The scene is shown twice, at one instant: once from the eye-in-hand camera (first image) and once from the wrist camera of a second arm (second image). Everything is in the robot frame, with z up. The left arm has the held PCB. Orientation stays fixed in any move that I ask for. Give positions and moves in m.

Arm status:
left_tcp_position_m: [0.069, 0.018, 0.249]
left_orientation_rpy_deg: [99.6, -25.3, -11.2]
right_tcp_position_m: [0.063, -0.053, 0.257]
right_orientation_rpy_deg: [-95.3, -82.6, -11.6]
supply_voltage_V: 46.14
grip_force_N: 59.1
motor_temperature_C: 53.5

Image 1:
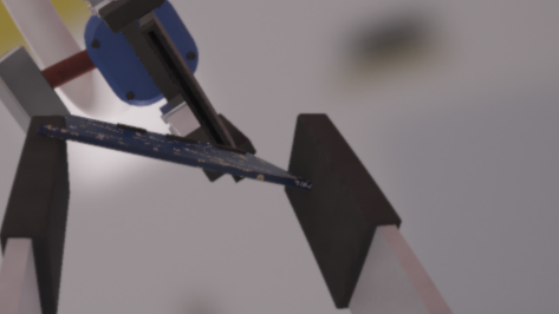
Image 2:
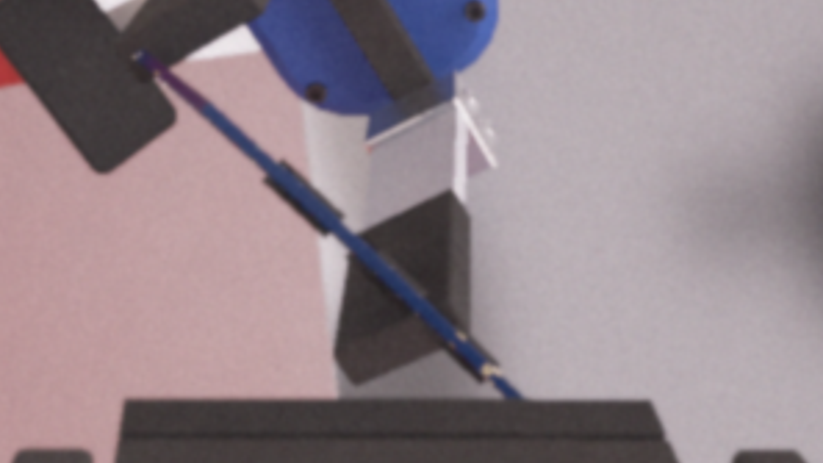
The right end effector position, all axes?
[0.063, -0.053, 0.257]
